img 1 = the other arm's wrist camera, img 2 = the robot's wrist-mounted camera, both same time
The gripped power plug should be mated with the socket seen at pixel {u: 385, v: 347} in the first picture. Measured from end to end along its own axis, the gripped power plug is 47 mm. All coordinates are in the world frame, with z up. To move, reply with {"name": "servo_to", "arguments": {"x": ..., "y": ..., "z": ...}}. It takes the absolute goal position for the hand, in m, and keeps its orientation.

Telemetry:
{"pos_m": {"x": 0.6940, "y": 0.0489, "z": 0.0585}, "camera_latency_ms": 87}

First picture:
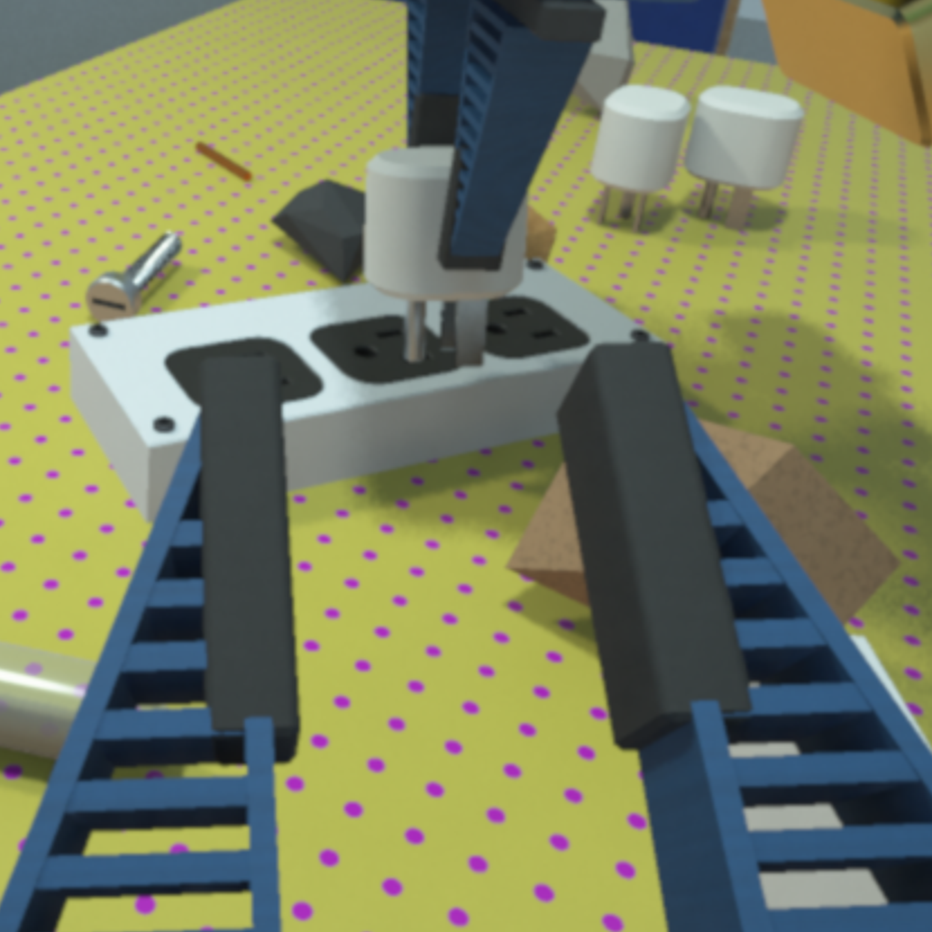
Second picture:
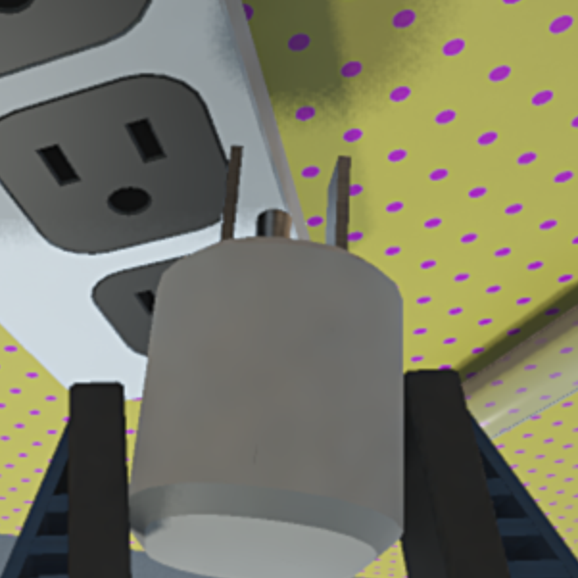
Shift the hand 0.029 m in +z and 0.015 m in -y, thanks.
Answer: {"name": "servo_to", "arguments": {"x": 0.6940, "y": 0.0339, "z": 0.0875}}
